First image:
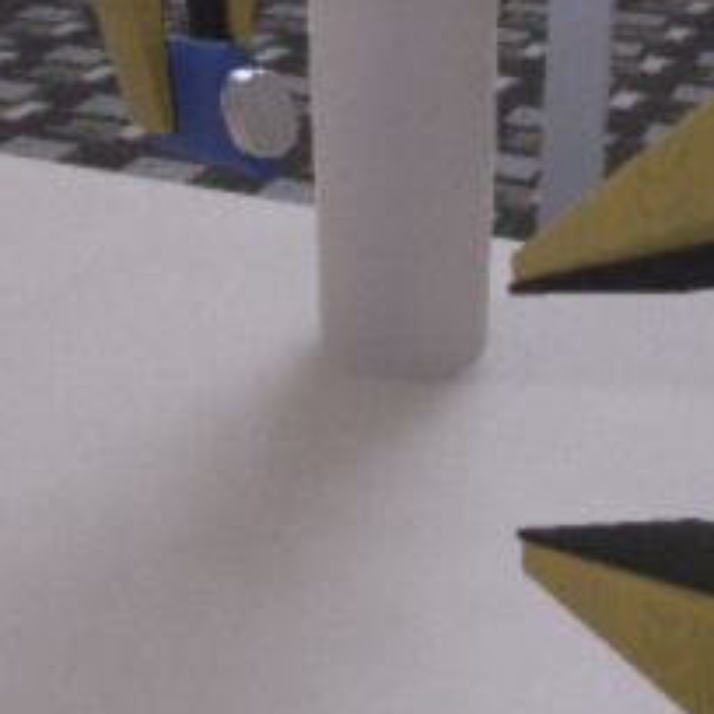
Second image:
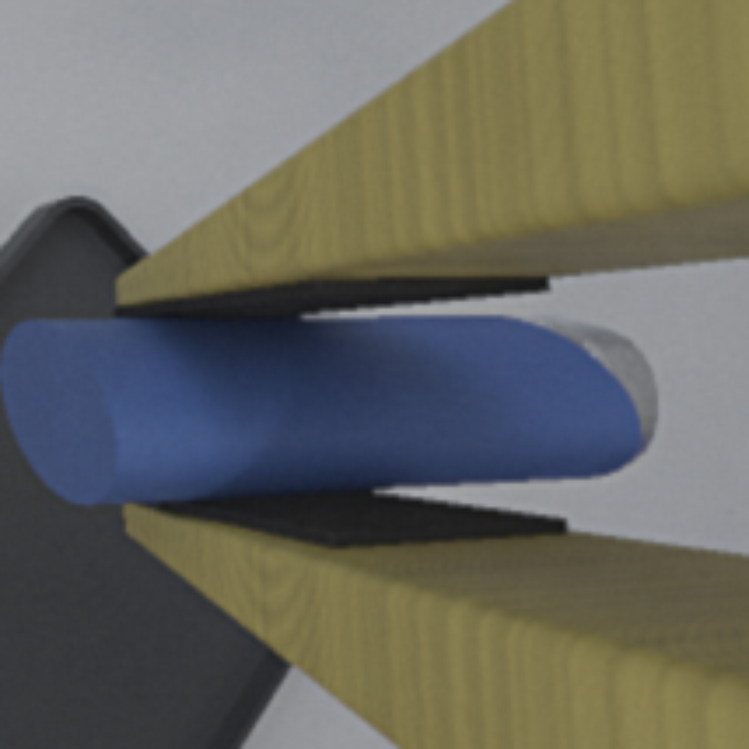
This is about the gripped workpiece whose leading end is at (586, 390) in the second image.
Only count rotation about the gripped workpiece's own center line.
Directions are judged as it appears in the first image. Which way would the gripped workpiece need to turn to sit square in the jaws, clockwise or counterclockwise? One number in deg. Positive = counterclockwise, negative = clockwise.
-13
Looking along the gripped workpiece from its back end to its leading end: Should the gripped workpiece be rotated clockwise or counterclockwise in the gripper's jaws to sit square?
counterclockwise
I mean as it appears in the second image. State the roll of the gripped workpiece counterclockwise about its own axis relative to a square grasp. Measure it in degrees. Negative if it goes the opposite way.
-13
